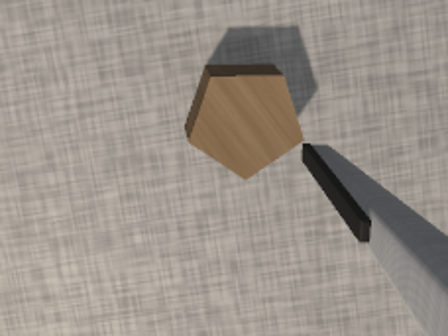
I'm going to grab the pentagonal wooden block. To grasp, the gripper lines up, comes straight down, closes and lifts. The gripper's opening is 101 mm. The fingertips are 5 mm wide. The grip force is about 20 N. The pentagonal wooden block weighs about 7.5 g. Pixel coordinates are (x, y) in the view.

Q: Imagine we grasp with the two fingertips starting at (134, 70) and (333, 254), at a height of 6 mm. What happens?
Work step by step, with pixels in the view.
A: Way in: clear.
The fingers overlap it by 6 mm from their tips.
They meet a corner or a slope.
That's too steep for friction to hold.
Answer: It slips out as the fingers close.
